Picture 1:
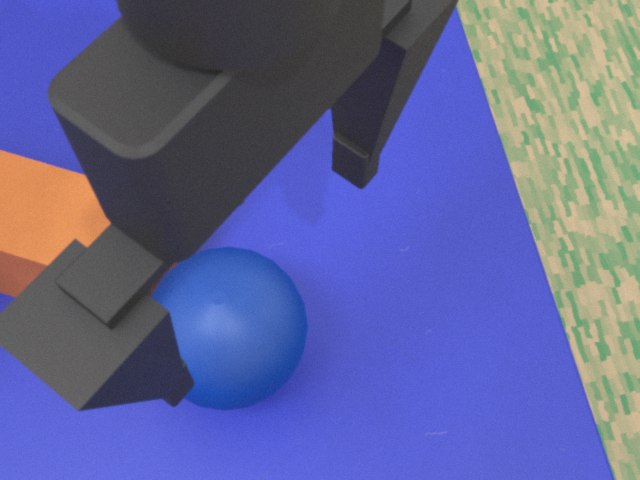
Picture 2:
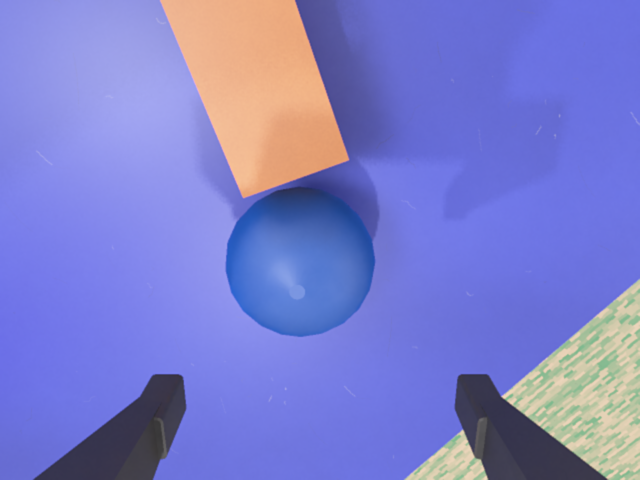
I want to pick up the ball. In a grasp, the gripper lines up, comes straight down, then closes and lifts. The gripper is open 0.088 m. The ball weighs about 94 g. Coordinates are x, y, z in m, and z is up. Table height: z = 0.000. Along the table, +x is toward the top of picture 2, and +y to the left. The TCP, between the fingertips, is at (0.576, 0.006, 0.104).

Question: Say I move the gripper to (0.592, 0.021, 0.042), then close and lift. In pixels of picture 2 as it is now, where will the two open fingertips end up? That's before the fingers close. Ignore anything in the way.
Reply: (187, 276) and (388, 276)

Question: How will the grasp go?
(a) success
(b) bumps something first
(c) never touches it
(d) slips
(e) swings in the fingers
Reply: a

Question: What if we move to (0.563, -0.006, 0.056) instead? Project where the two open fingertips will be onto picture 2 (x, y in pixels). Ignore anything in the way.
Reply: (246, 350) and (451, 349)

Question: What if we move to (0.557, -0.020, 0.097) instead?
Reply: (270, 426) and (521, 426)
